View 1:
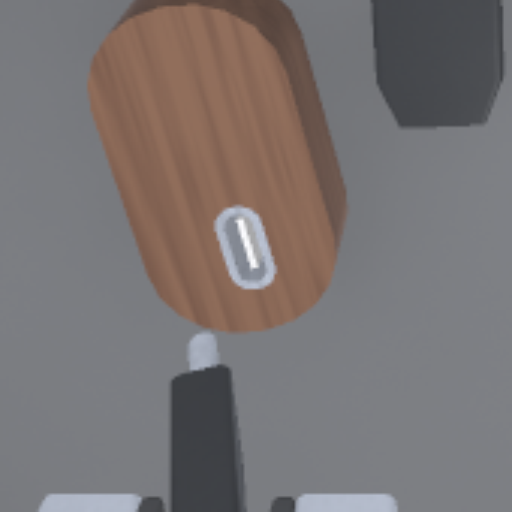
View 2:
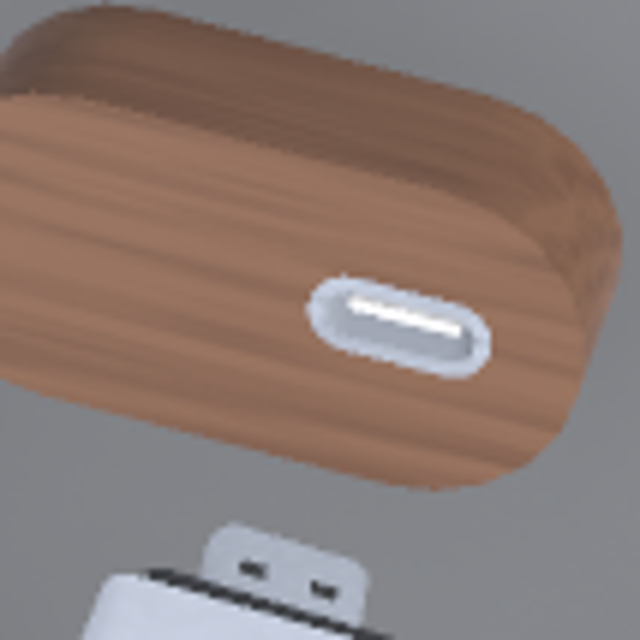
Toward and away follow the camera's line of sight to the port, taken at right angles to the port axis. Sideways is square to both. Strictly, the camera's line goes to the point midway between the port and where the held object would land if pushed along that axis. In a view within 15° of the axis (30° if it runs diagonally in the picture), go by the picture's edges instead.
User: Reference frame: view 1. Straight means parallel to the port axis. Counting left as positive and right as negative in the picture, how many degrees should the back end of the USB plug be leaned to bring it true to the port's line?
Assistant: 16.9°
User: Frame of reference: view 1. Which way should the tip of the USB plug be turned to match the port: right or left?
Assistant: Right
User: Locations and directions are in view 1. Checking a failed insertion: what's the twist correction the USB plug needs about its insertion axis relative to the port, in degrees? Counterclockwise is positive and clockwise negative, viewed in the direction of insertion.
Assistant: 10.7°
